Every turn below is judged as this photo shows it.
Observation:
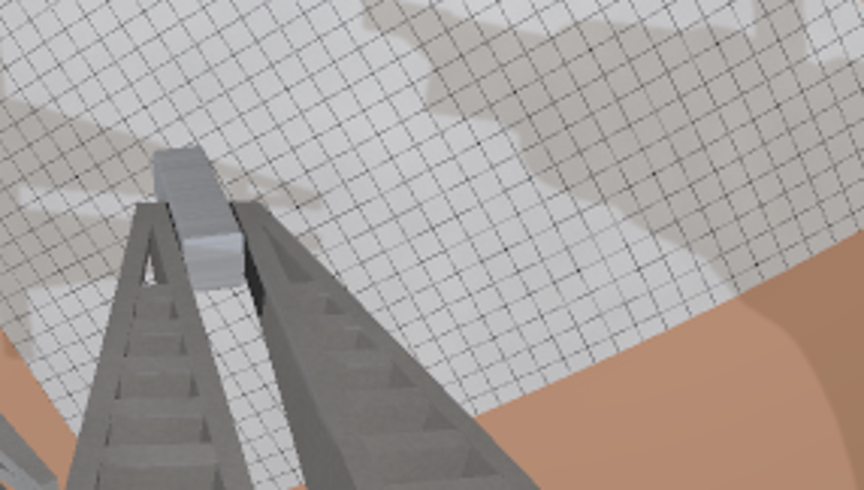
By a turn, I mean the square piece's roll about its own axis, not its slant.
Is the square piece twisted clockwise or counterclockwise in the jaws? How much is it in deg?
counterclockwise, 6 deg
